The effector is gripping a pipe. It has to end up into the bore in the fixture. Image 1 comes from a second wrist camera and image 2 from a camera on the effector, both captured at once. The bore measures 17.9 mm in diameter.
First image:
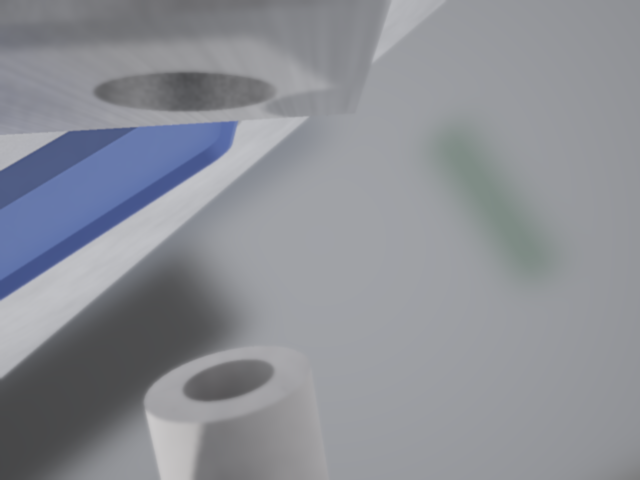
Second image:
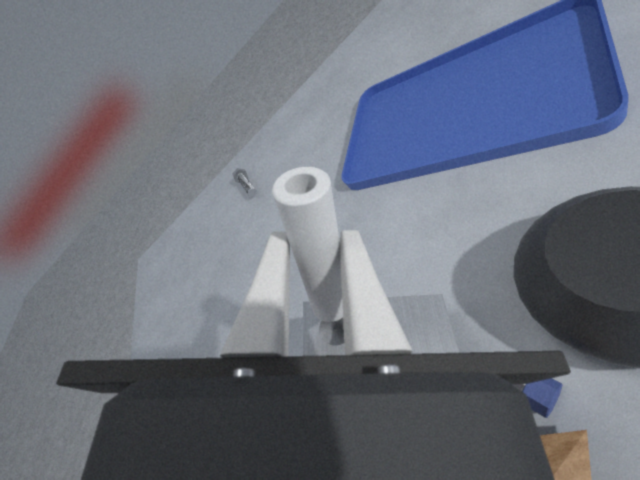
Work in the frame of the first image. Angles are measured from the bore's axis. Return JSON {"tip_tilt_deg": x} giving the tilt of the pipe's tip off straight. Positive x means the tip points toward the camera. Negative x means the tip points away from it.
{"tip_tilt_deg": 5}
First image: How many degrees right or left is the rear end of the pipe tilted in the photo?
6° right.
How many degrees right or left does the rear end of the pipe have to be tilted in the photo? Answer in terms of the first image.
6° left.
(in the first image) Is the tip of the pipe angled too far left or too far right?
Too far left
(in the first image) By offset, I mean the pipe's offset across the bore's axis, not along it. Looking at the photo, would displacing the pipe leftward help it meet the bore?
Yes
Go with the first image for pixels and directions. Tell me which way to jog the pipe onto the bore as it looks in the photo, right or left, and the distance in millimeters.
Left, 2 millimeters
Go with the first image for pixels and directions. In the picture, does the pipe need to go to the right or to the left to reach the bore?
It needs to go to the left.
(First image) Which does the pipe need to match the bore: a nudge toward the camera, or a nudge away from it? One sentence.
It needs a nudge toward the camera.
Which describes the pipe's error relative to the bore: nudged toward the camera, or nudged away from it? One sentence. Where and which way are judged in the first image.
It's nudged away from the camera.
